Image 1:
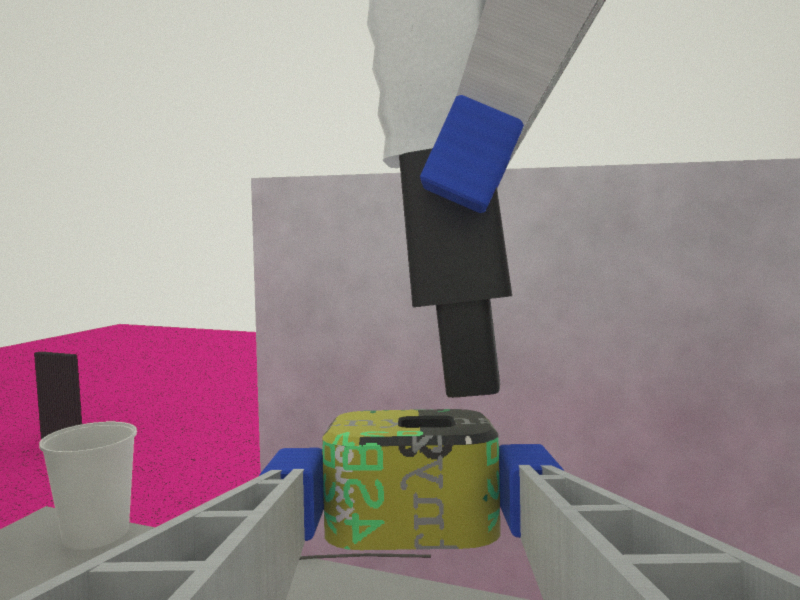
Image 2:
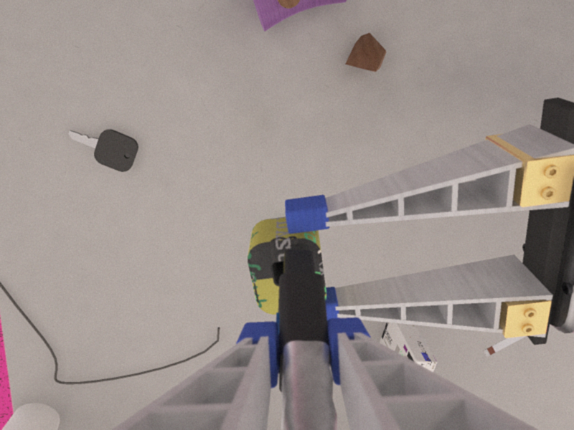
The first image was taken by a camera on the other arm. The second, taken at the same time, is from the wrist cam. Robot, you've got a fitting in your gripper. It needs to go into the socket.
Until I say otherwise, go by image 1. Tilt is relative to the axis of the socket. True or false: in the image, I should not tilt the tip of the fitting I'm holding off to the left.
False
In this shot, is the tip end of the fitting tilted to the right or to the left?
It's tilted to the right.
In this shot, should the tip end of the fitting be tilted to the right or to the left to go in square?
It should be tilted to the left.
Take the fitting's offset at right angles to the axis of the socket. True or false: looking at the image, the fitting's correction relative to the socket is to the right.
False
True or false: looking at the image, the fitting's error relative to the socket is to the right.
True
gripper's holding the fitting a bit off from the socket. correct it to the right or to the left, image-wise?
to the left
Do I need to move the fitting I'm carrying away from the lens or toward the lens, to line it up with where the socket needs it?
I need to move it away from the lens.
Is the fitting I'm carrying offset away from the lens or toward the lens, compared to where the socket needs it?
It's offset toward the lens.
